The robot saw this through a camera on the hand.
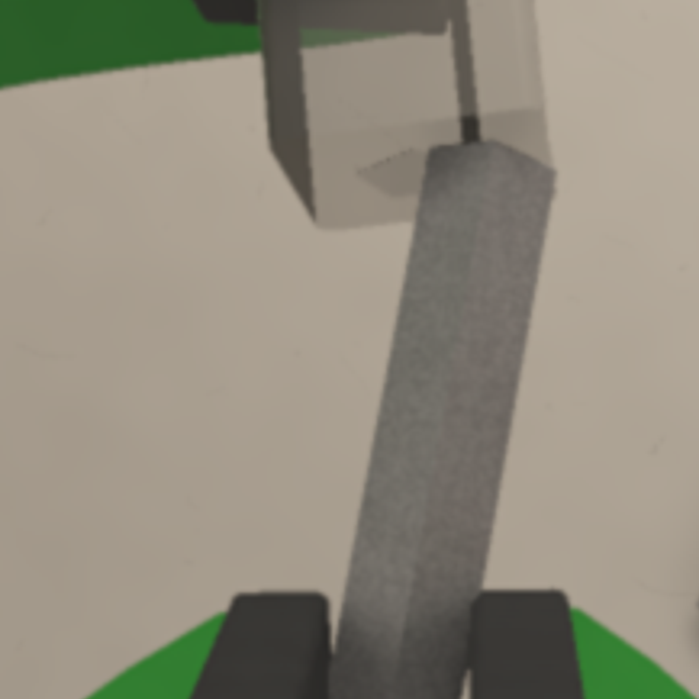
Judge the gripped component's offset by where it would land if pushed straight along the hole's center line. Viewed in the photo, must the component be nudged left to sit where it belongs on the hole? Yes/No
Yes
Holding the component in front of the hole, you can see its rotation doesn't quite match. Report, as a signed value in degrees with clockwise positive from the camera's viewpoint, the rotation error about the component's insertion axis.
+6 degrees
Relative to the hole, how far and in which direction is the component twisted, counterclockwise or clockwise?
It's twisted 6° clockwise.
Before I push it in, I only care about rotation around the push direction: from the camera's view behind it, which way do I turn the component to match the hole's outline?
Counterclockwise
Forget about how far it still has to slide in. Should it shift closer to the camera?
No
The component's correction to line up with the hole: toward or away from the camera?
Away
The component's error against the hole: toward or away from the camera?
Toward
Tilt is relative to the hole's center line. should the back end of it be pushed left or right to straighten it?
right
